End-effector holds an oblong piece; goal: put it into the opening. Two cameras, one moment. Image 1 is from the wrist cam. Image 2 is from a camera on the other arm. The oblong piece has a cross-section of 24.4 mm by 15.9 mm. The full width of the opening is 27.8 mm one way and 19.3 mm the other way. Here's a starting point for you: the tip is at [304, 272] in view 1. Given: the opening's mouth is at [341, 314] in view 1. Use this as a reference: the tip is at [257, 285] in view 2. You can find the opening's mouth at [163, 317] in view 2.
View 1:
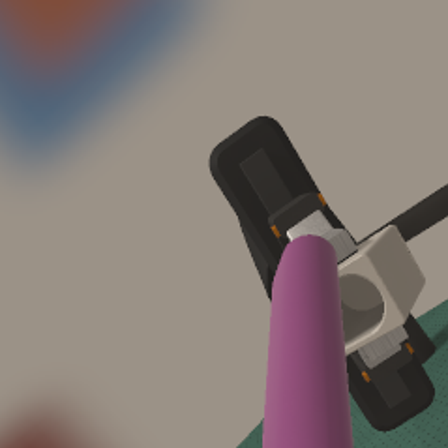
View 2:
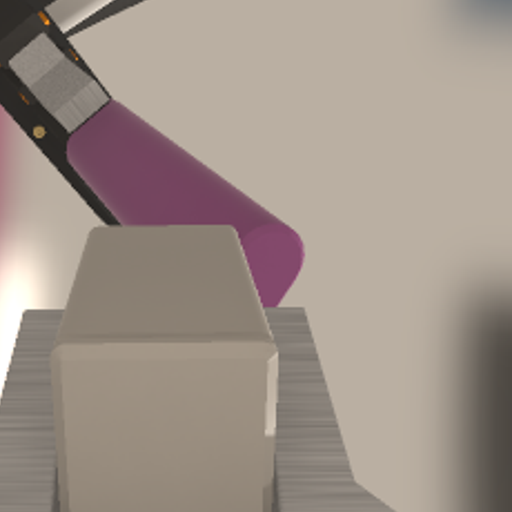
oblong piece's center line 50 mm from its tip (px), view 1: [305, 375]
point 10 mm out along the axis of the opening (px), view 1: [333, 324]
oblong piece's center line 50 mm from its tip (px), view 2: [162, 196]
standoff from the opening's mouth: 11.7 mm
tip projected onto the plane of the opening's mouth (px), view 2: [265, 308]
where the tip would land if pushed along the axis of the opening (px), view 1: [315, 263]

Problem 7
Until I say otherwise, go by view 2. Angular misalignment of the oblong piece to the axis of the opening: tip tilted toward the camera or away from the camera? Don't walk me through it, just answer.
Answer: away

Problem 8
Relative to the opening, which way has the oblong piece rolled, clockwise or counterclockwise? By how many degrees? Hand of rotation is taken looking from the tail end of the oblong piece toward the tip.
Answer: counterclockwise, 33 degrees

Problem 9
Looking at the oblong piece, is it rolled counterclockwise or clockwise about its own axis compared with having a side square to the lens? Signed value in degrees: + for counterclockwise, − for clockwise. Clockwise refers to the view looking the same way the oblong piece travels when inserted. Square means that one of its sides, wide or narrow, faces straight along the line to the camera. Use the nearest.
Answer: -13

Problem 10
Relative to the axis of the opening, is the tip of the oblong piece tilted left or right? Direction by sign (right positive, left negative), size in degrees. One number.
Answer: 19

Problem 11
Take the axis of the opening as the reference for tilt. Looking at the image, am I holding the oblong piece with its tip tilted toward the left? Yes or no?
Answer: No

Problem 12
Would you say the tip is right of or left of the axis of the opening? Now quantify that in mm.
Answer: right, 17.5 mm

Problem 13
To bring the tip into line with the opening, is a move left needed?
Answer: yes

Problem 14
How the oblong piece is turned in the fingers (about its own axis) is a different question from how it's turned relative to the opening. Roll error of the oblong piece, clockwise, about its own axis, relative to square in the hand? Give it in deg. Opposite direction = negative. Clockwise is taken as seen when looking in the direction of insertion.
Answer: 20

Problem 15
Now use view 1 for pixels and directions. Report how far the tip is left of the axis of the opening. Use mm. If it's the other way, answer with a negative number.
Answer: 8.8

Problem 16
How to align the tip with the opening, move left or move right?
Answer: right
